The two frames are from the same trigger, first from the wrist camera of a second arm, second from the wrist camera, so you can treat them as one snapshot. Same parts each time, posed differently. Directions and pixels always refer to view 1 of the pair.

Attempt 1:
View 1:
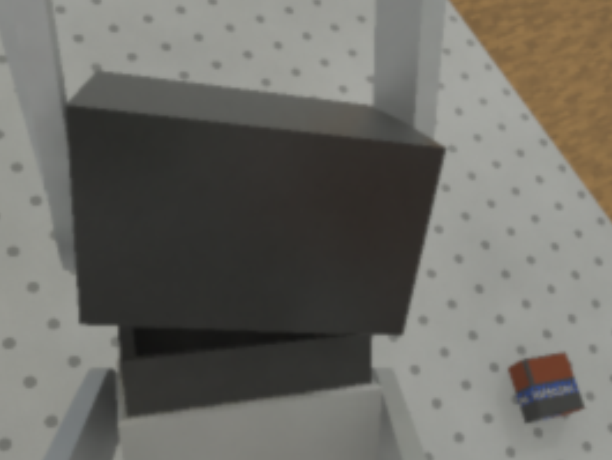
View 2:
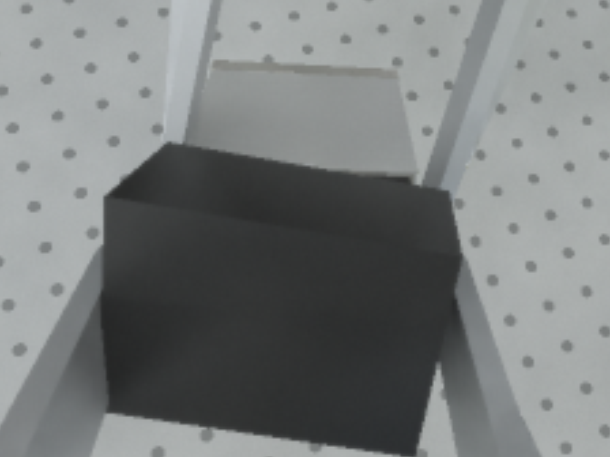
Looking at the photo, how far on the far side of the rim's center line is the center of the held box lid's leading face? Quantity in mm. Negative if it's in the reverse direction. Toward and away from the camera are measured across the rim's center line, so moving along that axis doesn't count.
-7.5

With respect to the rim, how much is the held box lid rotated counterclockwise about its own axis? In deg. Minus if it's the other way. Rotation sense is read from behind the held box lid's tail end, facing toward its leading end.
-6

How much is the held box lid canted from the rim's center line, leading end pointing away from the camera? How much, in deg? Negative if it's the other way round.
10

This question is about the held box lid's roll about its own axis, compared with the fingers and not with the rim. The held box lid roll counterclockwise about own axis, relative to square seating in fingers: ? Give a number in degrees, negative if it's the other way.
-7

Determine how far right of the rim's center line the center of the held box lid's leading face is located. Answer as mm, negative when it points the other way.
1.2
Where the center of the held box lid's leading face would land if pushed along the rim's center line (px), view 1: (244, 334)

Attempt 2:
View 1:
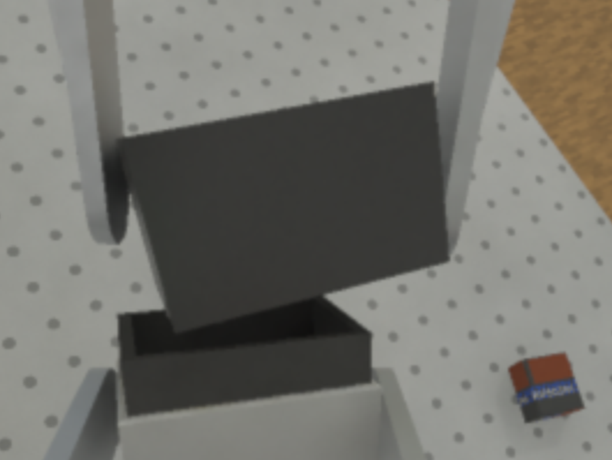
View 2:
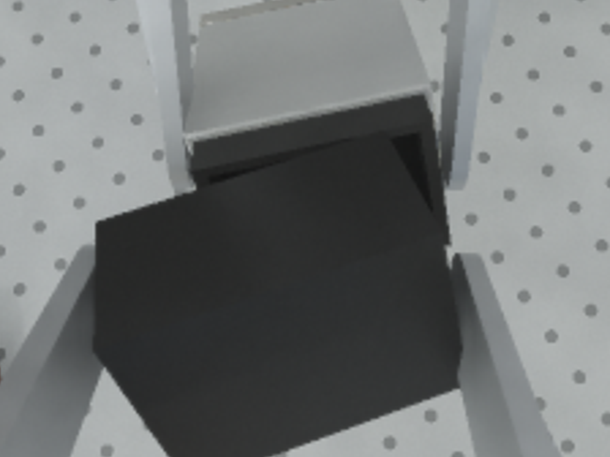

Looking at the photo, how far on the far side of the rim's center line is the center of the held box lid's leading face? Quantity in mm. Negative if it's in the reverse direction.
2.3

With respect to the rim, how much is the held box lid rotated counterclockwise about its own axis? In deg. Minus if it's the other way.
1

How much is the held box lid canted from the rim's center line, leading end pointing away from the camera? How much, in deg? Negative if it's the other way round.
1

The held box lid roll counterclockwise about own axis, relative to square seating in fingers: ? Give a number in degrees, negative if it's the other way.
16

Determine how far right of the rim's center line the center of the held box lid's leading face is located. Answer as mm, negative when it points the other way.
10.7
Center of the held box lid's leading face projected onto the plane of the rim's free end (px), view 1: (292, 316)

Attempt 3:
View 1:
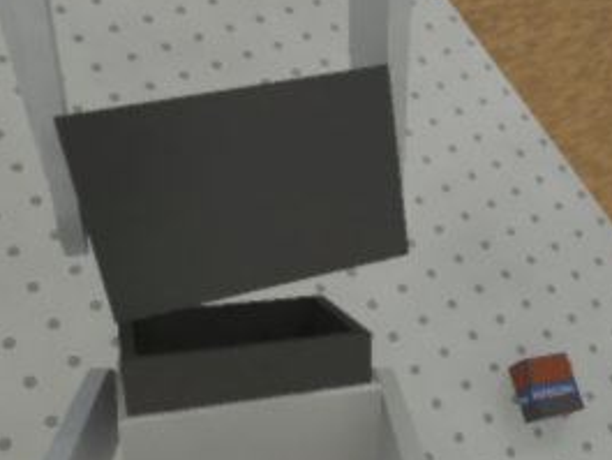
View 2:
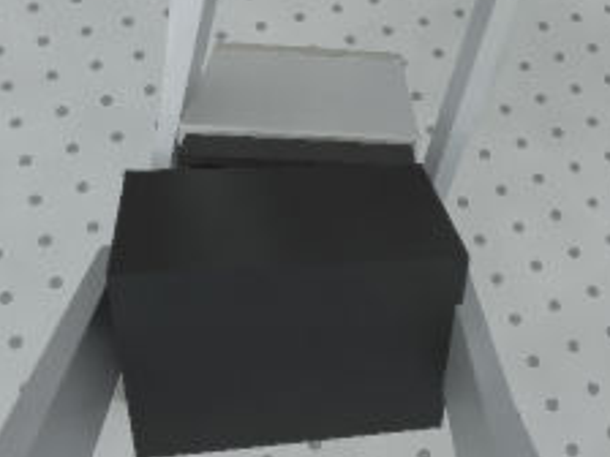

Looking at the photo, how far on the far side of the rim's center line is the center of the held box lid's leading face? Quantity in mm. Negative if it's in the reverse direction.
-0.7

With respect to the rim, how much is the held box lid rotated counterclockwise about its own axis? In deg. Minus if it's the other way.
0

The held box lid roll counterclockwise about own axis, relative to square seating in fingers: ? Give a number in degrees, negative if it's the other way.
0

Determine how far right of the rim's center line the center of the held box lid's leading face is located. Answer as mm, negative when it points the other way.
2.8
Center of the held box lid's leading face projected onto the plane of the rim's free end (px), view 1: (251, 322)

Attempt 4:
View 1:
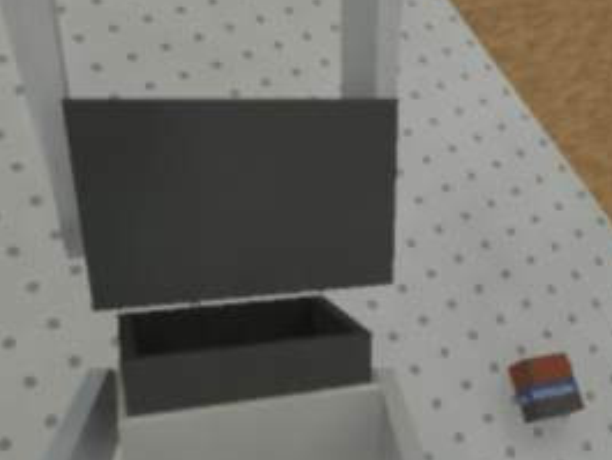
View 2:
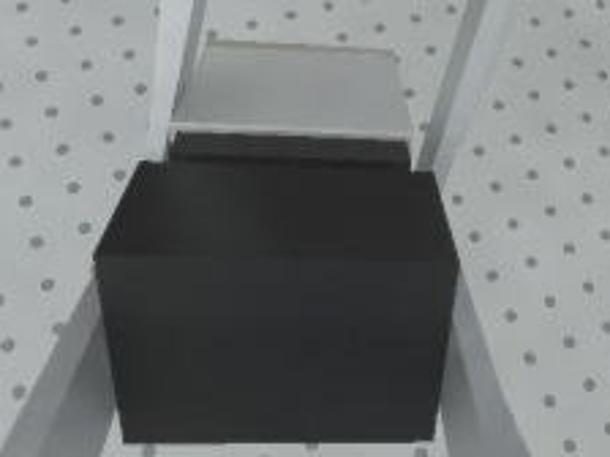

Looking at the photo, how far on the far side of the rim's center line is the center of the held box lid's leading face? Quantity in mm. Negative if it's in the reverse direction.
0.0

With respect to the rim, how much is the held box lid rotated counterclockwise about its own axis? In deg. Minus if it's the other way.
0

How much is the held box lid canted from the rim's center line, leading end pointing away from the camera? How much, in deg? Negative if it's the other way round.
0

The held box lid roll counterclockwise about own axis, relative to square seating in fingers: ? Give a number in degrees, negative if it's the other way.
0

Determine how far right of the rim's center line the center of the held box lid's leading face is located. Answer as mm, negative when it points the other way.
0.0
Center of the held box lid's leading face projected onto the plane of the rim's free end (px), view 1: (237, 322)

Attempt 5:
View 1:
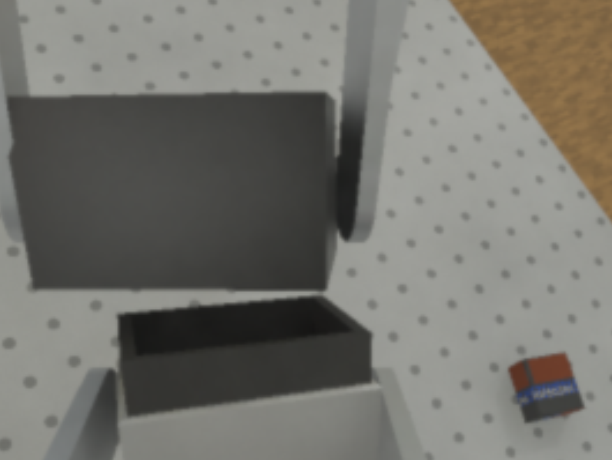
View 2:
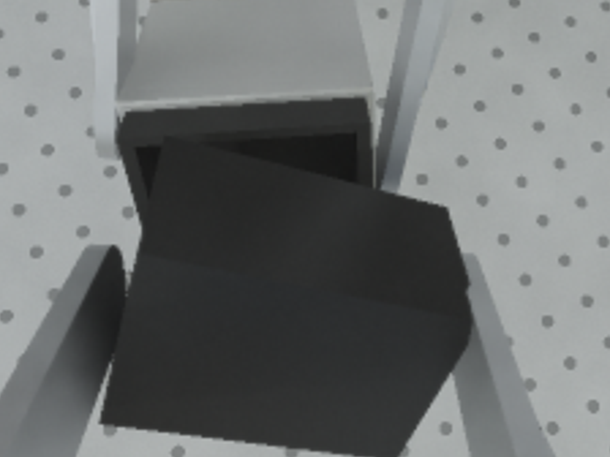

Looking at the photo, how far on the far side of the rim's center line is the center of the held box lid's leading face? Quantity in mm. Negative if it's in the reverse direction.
3.7

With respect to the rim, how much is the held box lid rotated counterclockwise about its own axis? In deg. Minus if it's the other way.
-22

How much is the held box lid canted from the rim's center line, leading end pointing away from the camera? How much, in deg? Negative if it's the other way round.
0

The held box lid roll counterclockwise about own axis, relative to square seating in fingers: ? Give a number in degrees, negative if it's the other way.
-16

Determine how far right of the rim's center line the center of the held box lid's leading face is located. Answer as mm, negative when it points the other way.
-5.5
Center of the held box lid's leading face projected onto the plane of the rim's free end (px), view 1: (208, 318)
